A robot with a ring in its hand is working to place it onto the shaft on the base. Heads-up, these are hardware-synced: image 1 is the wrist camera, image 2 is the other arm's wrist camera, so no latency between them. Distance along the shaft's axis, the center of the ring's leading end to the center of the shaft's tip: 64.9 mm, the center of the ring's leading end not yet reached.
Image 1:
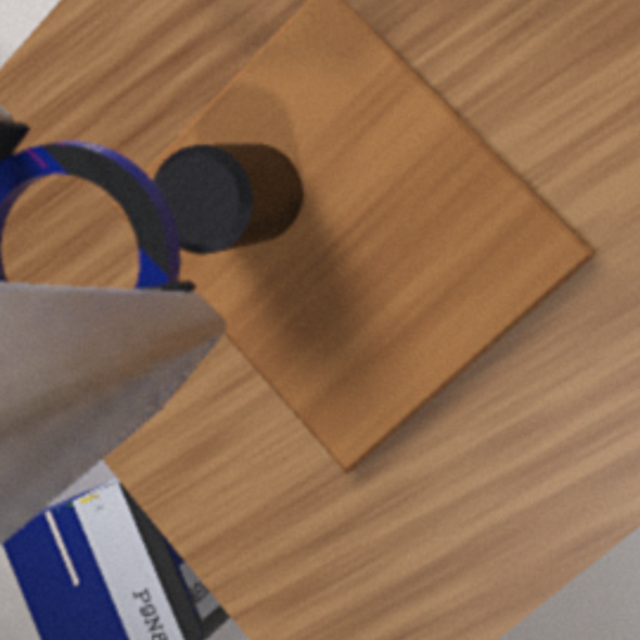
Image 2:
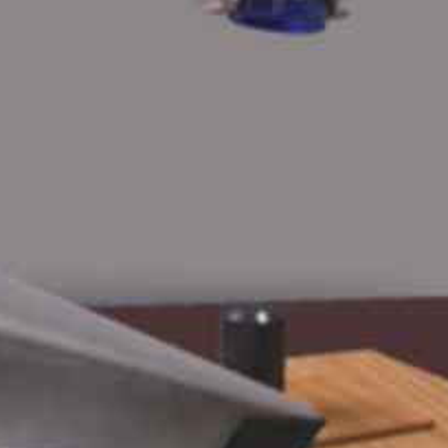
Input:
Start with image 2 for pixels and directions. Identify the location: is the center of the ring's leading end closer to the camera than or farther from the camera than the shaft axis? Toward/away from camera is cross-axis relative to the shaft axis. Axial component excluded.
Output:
Farther
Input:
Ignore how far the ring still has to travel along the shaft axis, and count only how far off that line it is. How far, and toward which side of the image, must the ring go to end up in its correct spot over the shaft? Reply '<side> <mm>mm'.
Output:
left 6mm
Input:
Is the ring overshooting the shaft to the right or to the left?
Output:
right
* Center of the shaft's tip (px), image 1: x=196, y=200
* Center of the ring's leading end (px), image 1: x=75, y=252
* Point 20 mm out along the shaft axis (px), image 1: x=143, y=206
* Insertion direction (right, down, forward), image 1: [0.43, -0.02, 0.90]
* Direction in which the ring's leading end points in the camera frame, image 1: [0.38, -0.07, 0.92]
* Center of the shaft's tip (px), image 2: x=252, y=308
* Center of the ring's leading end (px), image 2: x=276, y=24
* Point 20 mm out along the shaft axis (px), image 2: x=251, y=225
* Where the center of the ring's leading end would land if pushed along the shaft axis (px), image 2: x=276, y=301
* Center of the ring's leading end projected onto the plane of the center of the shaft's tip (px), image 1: x=270, y=218
